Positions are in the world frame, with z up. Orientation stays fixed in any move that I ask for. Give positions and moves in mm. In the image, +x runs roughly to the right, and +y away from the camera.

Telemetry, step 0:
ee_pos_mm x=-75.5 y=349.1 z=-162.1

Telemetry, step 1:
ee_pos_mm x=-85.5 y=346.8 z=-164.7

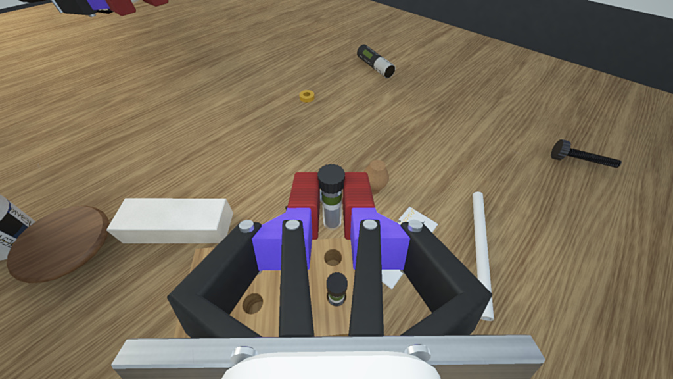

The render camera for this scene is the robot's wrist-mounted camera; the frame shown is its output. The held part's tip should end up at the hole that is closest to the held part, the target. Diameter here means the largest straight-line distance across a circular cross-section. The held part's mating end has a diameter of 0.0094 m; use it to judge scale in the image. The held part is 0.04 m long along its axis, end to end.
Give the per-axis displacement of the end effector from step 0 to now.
x=-10.0 y=-2.3 z=-2.6
